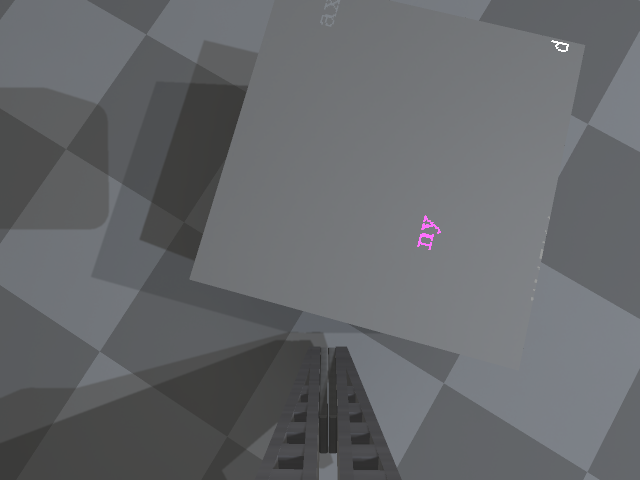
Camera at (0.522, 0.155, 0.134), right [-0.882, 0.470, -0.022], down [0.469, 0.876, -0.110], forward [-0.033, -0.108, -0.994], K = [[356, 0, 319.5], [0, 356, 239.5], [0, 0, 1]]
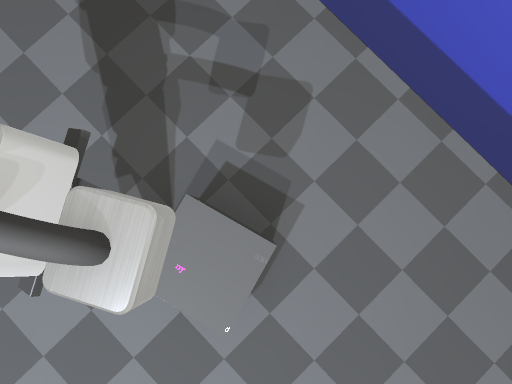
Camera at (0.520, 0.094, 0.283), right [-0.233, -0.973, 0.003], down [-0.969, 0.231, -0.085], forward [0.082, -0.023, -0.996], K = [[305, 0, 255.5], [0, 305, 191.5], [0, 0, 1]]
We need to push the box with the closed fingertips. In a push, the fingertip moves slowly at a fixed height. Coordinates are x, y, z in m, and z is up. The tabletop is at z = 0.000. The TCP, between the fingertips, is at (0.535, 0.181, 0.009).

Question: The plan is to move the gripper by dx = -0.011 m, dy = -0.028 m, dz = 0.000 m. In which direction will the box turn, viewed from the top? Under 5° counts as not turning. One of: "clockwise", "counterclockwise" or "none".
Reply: clockwise

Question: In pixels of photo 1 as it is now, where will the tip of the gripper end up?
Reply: (317, 274)

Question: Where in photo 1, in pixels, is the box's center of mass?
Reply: (376, 188)

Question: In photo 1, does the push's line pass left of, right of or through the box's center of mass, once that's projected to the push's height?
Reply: Left of it
